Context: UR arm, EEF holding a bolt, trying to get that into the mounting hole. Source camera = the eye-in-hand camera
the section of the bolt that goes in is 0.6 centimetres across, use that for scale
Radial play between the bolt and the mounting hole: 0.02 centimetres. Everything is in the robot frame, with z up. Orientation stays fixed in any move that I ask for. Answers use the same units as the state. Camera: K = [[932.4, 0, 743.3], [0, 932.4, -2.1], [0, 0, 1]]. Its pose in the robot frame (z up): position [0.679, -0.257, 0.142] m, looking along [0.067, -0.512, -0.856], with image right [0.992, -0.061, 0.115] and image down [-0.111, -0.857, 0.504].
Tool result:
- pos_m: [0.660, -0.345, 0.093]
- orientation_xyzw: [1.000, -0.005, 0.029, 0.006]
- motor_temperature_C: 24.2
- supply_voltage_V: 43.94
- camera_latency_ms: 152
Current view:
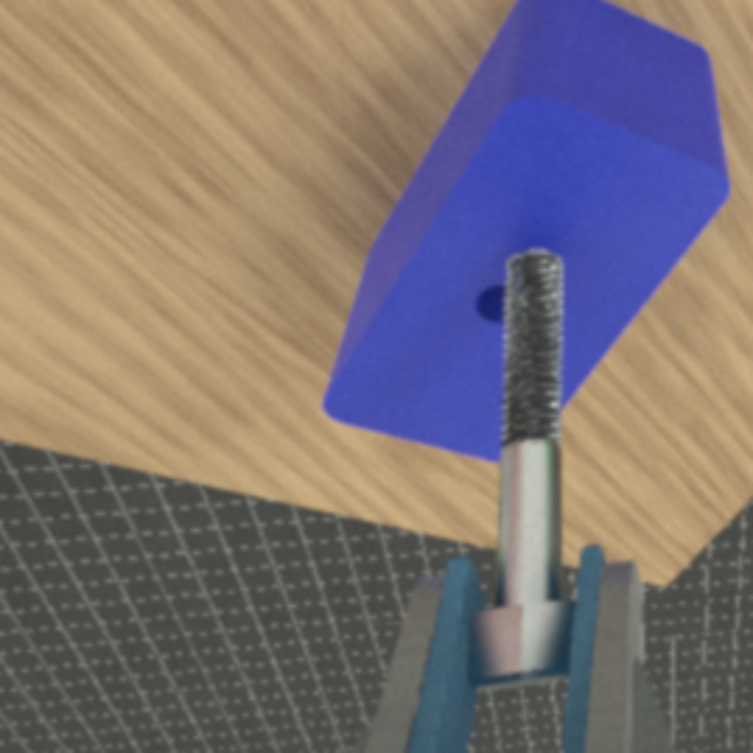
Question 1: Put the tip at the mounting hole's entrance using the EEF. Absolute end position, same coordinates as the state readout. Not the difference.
[0.655, -0.352, 0.092]

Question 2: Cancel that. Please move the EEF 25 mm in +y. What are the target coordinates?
[0.660, -0.320, 0.093]

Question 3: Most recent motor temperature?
24.2 C
